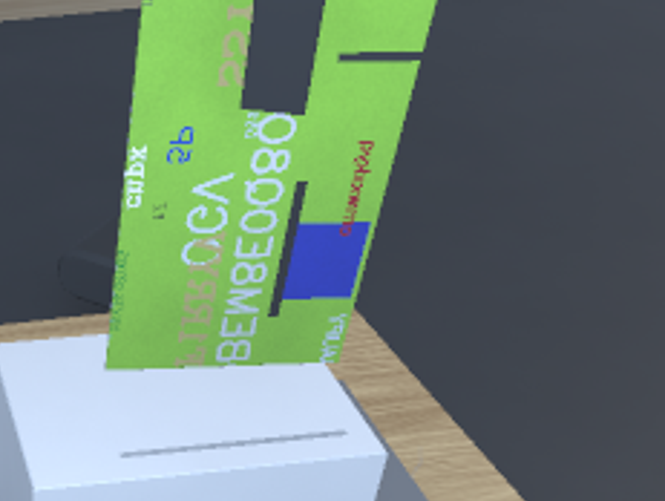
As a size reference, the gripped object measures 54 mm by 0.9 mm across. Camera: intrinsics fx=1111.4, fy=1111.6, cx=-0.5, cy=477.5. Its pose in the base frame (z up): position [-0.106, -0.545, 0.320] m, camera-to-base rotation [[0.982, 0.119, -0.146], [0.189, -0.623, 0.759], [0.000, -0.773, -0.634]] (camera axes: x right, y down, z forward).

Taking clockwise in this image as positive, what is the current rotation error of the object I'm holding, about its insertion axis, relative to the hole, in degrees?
+4°

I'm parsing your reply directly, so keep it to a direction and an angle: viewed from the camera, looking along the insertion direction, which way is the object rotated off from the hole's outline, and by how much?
clockwise 4°

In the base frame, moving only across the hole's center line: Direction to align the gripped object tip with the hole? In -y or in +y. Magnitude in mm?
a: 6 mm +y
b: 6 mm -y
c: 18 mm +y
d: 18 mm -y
b

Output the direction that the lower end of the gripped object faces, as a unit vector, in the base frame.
[-0.03, 0.03, -1.00]

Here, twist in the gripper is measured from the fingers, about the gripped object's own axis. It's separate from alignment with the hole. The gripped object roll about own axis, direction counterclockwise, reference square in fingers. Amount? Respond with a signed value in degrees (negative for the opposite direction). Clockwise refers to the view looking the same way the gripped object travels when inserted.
21

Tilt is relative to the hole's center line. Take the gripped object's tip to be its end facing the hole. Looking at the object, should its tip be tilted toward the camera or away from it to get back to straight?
toward

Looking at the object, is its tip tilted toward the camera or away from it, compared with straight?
away

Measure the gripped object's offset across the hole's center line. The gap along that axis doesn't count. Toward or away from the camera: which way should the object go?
Toward the camera

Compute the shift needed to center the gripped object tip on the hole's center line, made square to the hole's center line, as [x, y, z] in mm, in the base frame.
[5.2, -5.8, 0.0]

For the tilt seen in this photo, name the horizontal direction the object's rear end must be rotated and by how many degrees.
Left, 2°

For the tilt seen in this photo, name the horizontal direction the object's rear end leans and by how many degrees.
Right, 2°
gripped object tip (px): (222,365)
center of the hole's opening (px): (234,443)
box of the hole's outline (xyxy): [120, 430, 346, 457]
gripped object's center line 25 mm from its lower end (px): (240,270)
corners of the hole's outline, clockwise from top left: (120,452), (342,430), (346,435), (122,457)
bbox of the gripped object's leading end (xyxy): [111, 360, 332, 370]
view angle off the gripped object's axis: 55 degrees
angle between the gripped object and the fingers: 2 degrees
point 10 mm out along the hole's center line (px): (240,409)
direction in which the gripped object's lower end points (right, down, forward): [-0.02, 0.75, 0.66]
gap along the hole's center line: 17 mm
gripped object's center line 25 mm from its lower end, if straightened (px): (237,267)
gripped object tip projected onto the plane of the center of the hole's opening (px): (213,426)
